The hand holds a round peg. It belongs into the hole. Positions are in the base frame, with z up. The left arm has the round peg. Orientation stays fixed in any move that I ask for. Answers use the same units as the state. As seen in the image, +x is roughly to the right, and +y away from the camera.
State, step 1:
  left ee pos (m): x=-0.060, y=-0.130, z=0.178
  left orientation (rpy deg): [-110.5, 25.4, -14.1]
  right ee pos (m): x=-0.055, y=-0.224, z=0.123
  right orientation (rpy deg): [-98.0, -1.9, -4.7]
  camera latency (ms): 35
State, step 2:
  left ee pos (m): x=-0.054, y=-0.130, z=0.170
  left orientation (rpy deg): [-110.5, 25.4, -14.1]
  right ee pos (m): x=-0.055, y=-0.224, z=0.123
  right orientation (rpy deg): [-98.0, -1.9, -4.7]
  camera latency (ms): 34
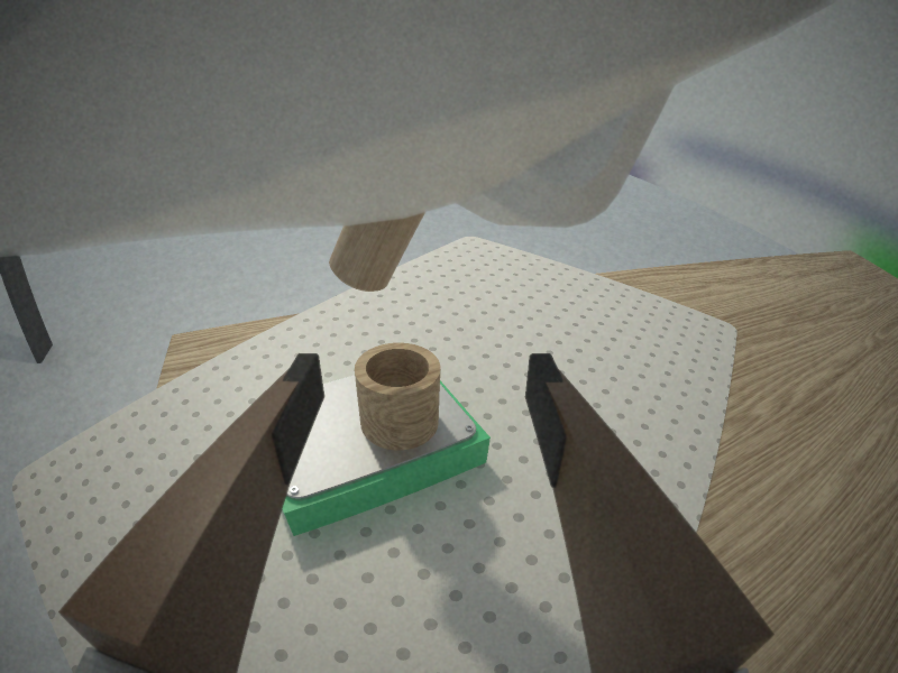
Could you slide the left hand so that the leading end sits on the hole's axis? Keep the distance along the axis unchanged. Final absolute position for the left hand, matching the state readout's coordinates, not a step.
x=-0.035, y=-0.145, z=0.170

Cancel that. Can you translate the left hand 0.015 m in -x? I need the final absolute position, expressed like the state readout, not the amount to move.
x=-0.069, y=-0.130, z=0.170

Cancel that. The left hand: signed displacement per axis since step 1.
x=0.006, y=0.000, z=-0.008
